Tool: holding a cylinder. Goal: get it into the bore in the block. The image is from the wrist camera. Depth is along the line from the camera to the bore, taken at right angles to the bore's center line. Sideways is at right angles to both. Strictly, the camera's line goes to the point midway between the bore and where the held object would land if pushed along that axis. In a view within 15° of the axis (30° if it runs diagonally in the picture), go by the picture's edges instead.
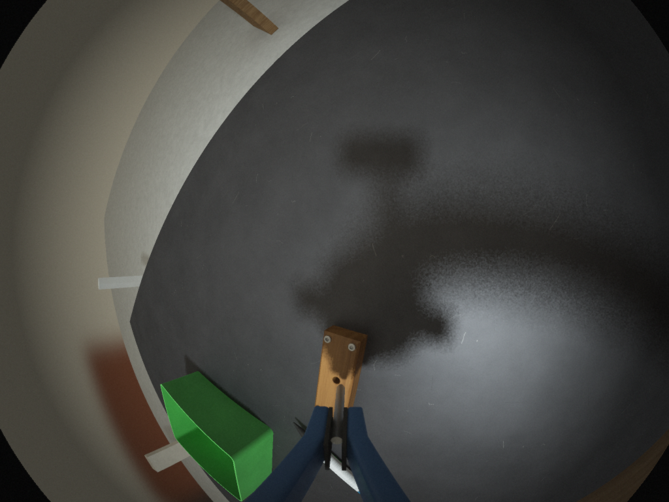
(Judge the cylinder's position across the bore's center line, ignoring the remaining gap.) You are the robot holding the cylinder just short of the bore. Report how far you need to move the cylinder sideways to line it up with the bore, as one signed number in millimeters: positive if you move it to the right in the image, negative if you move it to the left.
-6.1 mm
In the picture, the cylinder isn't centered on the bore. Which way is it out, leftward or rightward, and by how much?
Rightward, 6.1 mm
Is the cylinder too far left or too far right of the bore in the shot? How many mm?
Right, 6.1 mm
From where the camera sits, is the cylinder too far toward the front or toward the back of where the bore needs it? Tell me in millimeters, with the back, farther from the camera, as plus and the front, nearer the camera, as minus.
-7.3 mm
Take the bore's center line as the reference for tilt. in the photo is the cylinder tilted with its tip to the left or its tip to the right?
left
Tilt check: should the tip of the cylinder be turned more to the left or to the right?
right
